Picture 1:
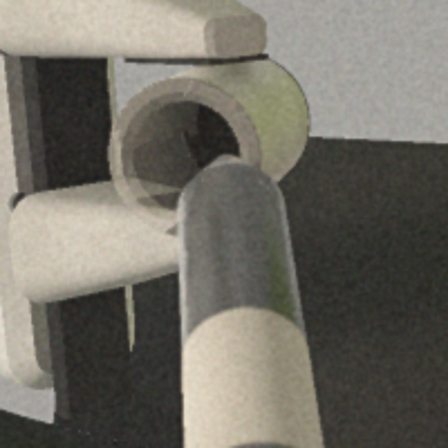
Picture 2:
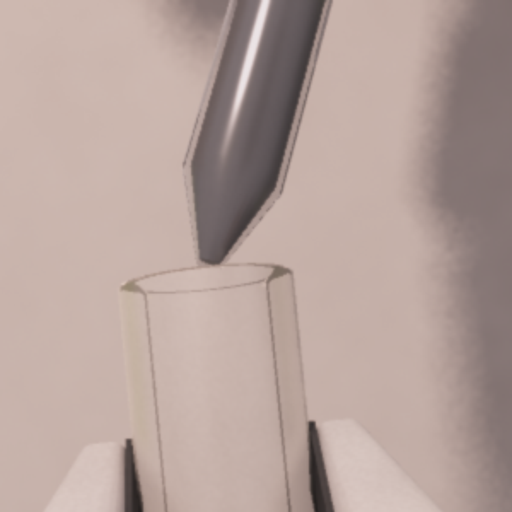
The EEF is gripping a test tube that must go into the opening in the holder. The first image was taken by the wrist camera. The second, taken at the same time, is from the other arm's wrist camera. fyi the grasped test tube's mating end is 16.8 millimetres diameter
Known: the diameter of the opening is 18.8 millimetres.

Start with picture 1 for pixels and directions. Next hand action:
Swing the test tube's tail end 14.0° to the left and 19.0° toward the top of the picture, pivoting on its leading end. Move the test tube 8.1 mm to the left. Then guide it straight in.
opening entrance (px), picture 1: [184, 159]
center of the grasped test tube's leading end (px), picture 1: [226, 166]
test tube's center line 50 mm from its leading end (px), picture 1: [243, 341]
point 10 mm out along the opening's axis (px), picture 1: [169, 168]
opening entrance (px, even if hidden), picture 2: [205, 279]
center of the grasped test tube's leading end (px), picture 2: [208, 264]
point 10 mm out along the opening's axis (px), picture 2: [198, 213]
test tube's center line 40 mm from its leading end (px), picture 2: [268, 48]
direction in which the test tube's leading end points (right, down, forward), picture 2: [-0.26, 0.94, -0.23]
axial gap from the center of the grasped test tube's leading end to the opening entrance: 3.4 mm
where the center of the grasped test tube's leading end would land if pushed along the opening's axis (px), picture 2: [210, 286]
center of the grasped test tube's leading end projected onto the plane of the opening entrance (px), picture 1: [231, 162]
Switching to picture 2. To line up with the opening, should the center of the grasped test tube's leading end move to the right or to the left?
left
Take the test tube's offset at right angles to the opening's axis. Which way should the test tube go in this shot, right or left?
It should go left.
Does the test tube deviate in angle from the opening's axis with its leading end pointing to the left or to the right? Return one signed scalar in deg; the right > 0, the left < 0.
-19.8
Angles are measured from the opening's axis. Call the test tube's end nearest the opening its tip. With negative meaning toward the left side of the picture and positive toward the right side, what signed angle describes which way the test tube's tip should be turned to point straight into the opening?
+19.8°
